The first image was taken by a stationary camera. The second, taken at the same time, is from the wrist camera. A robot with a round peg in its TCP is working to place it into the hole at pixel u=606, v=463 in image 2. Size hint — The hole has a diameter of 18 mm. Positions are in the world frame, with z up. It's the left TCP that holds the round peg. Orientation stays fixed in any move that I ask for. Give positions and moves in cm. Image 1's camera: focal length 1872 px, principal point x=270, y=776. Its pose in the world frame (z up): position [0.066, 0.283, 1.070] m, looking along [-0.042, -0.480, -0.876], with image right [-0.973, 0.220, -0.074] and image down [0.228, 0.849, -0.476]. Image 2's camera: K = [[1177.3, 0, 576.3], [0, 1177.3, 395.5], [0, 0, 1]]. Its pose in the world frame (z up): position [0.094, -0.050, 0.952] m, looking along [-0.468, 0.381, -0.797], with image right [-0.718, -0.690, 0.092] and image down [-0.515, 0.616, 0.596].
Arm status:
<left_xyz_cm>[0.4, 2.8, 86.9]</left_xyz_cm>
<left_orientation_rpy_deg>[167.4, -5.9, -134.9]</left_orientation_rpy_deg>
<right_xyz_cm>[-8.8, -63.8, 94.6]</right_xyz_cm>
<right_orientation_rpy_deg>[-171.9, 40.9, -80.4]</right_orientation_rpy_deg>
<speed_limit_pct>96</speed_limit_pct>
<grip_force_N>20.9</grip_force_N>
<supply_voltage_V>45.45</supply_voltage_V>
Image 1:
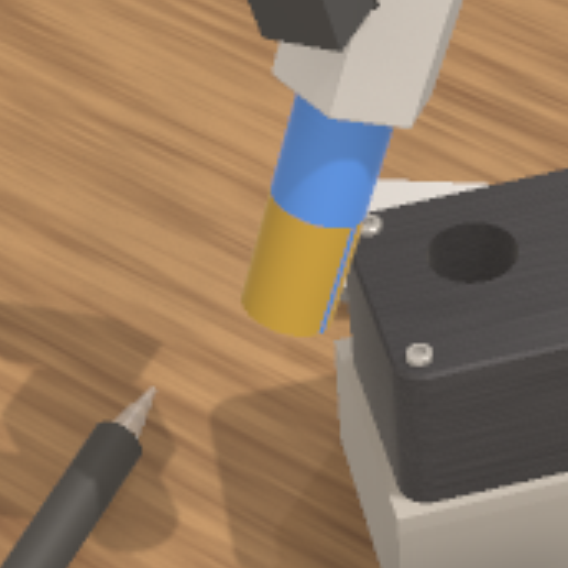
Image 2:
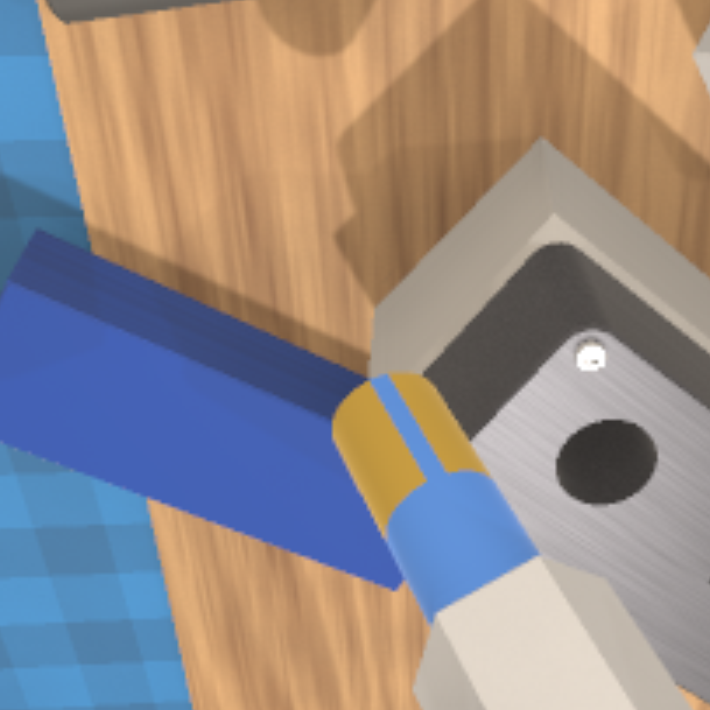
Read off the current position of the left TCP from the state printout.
[0.4, 2.8, 86.9]
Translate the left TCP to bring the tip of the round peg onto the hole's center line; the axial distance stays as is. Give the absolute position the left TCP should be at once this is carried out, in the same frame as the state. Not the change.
[-3.5, 1.6, 86.7]
